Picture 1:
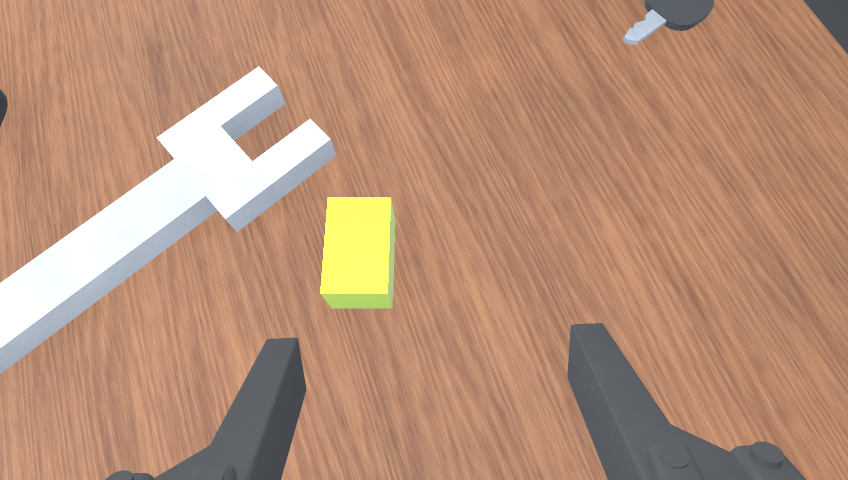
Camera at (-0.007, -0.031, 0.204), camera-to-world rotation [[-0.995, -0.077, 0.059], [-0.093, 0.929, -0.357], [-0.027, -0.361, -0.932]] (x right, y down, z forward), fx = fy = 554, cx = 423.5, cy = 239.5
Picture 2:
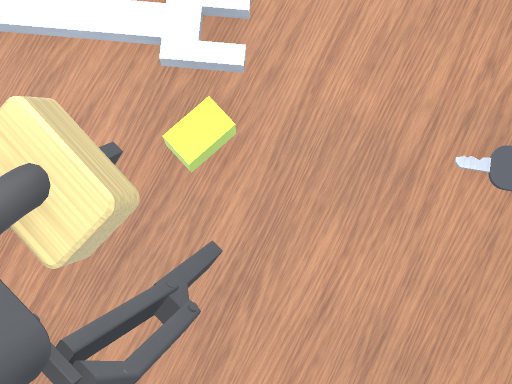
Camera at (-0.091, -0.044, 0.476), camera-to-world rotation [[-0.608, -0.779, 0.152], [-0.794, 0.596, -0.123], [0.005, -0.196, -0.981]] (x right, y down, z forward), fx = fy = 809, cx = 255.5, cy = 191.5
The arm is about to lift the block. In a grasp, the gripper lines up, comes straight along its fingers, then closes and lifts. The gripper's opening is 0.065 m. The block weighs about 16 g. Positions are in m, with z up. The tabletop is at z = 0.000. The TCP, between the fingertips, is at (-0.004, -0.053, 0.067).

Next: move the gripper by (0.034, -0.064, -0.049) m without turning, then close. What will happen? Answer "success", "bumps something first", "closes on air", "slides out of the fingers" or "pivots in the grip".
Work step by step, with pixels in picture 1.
Open fingertips: (272, 202) and (447, 193)
Their height above the table: 0.019 m
Way in: clear.
The fingers overlap it by 0.012 m from their tips.
Width at the pads: 0.023 m
Once gripped, the pads press on it head-on.
Weight: about 16 g
Center of mass: (360, 253)
The pads can hold that.
Answer: success

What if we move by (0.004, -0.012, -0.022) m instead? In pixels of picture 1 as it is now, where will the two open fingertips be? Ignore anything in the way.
(313, 334) and (538, 323)

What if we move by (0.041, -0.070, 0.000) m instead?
(204, 111) and (425, 100)
